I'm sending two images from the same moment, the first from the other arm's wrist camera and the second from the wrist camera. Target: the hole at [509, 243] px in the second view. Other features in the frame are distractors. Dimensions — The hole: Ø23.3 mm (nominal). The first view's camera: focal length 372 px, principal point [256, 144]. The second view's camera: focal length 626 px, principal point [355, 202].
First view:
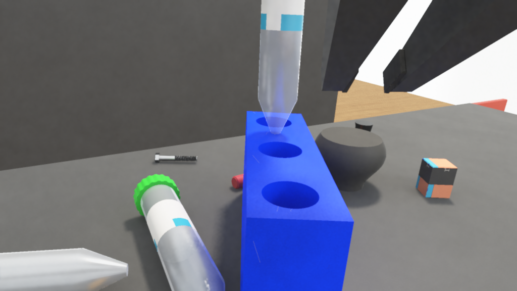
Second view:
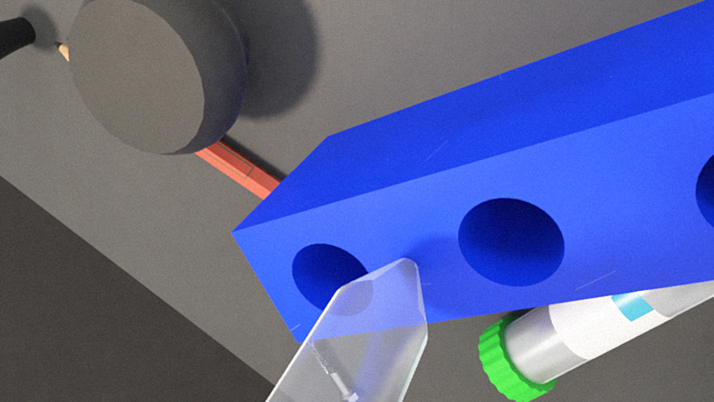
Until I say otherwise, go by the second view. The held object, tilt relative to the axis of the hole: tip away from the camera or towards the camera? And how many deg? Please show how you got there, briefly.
If it were straight, the held object would be seen about 40° from end-on
It's seen about 42° from end-on
Its back end leans 42 - 40 = 2° away from the camera, so its tip points towards the camera
Answer: towards, 2°
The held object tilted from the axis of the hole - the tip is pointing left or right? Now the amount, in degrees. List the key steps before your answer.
Tip at [407, 267]
30 mm back along its center line: [361, 353]
If it were straight, that would be at [362, 350]
The difference has a component of 0.2 px left
At about 4.88 px/mm, that's 0.2 / 4.88 = 0.0 mm
Its back end leans asin(0.0 / 30) = 0° that way
Answer: 0°
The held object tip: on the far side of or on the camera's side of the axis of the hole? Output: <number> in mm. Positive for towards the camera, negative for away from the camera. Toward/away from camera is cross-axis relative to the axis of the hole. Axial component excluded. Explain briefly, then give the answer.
The second view: tip at [407, 267], hole at [509, 243]
The first view: tip at [275, 132], hole at [280, 149]
Let g be the gap along the axis, d the offset away from the second view's camera, and s the offset to the right in the second view
s ≈ -19.3 mm
In the second view it looks 13.0 mm out along the axis: 0.57 g + 0.82 d + 0.1 s = 13.0
In the first view it looks 9.6 mm out along the axis: 0.93 g + 0.21 d - 0.29 s = 9.6
Solving: g = 0.2 mm, d = 18.0 mm
Answer: -18.0
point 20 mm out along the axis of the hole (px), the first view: [283, 112]
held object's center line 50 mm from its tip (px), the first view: [280, 45]
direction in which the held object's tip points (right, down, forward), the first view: [-0.04, 0.94, 0.33]
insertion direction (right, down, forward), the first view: [-0.06, 0.93, 0.35]
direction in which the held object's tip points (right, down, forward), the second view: [0.38, -0.51, 0.77]
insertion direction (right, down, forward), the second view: [0.37, -0.49, 0.79]
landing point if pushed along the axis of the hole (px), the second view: [407, 266]
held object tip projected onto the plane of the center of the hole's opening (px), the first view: [275, 133]
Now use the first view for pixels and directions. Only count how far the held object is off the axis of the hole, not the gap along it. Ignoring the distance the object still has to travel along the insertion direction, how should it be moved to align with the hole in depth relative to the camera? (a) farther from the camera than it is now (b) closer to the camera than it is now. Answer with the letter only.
b
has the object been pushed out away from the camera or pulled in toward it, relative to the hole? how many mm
pushed out away from the camera, 26.3 mm
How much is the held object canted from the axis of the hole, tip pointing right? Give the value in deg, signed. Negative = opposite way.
1
